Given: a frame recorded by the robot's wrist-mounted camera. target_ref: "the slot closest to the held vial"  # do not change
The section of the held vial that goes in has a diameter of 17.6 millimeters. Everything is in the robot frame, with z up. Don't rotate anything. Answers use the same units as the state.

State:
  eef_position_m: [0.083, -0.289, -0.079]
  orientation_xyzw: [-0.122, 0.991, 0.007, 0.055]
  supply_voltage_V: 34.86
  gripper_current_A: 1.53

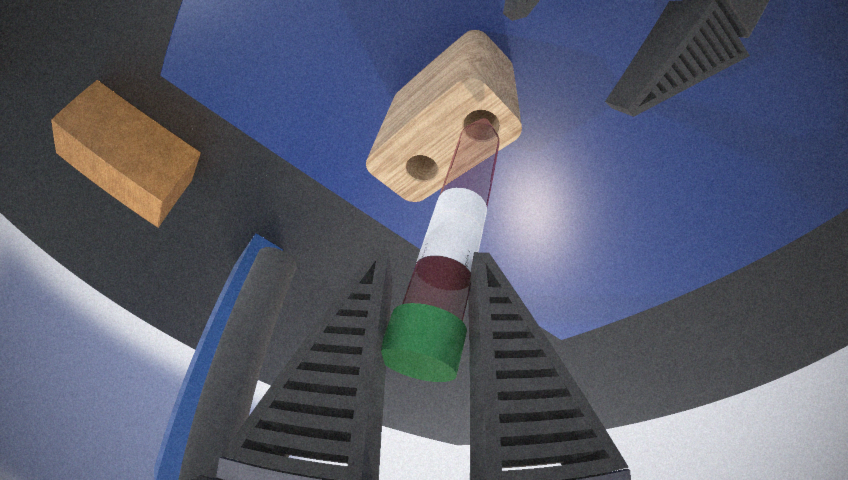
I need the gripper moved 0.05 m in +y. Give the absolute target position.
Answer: [0.083, -0.239, -0.079]
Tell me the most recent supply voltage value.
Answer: 34.86 V
